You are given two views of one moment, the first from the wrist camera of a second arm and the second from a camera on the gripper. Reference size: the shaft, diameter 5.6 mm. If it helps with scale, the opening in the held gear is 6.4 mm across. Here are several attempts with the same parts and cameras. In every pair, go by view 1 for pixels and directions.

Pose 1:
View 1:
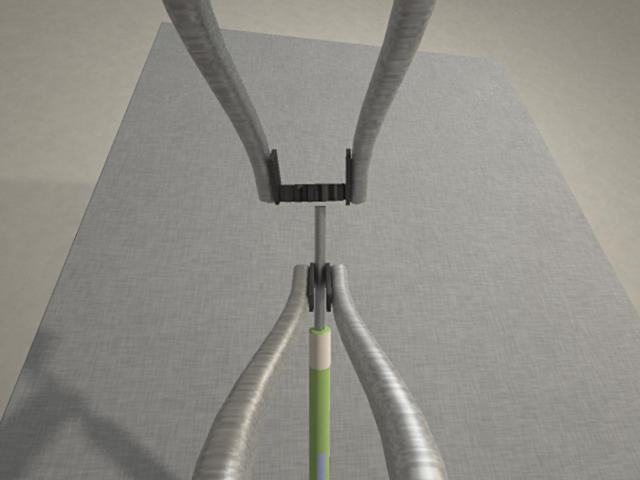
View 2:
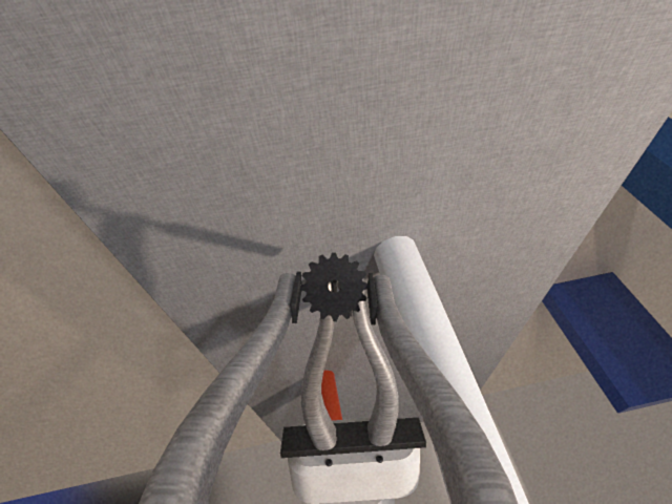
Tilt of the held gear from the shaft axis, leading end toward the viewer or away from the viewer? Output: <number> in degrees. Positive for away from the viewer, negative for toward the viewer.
0
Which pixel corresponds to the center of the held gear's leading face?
(312, 200)

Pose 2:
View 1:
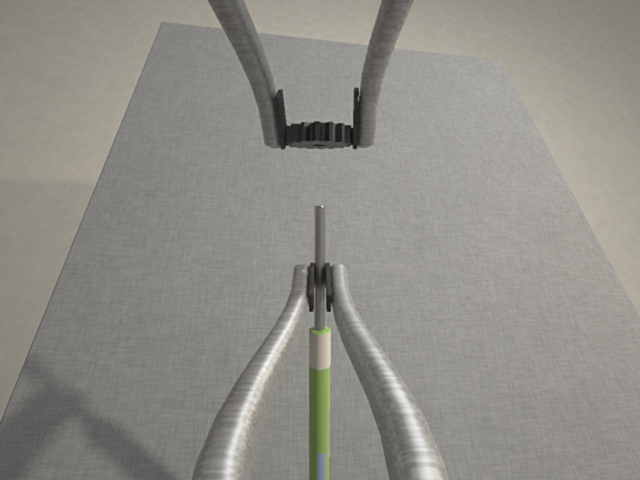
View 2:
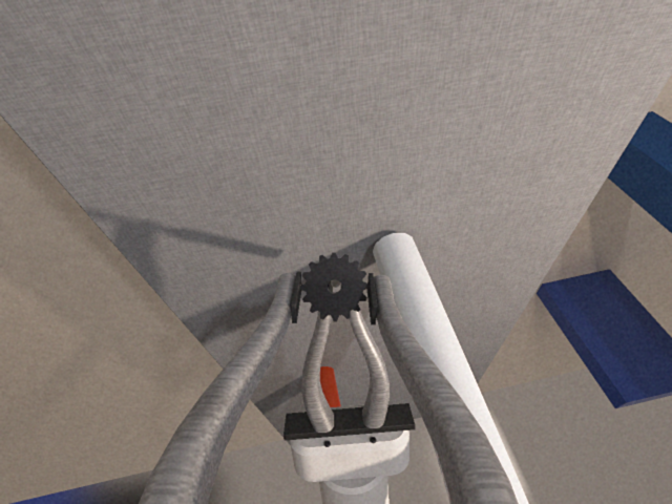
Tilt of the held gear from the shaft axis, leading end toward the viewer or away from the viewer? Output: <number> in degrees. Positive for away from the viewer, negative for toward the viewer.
0
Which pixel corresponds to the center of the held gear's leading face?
(319, 145)
